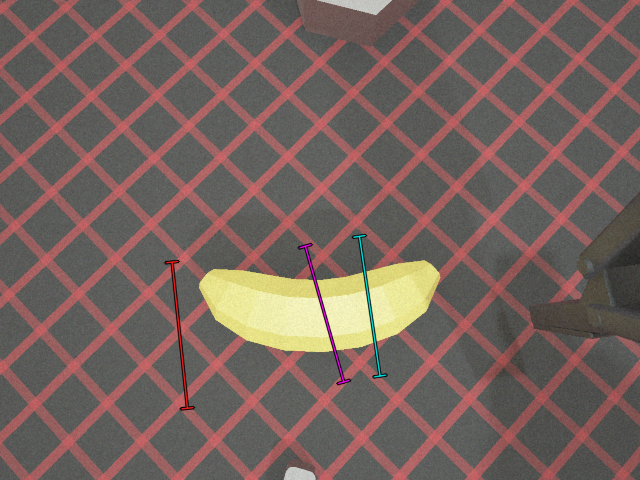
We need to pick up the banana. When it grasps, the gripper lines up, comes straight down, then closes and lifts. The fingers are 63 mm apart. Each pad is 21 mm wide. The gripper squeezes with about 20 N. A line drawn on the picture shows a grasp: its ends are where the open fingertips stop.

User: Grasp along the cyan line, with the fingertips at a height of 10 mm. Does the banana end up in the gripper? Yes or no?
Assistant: Yes

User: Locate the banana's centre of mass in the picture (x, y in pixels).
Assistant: (320, 306)
